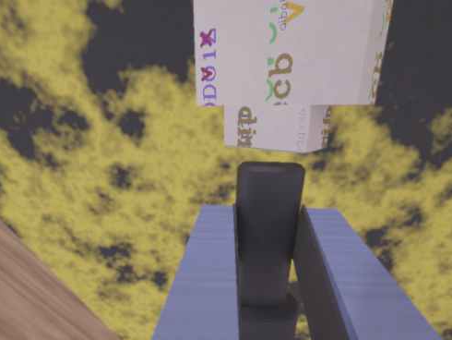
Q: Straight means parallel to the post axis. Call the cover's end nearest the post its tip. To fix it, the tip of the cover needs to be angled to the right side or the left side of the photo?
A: It needs to be angled to the left side.

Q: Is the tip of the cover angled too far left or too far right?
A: Too far right

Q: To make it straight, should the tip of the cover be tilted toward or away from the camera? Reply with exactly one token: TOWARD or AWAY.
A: AWAY

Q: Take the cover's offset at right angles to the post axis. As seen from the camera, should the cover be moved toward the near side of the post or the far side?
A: near
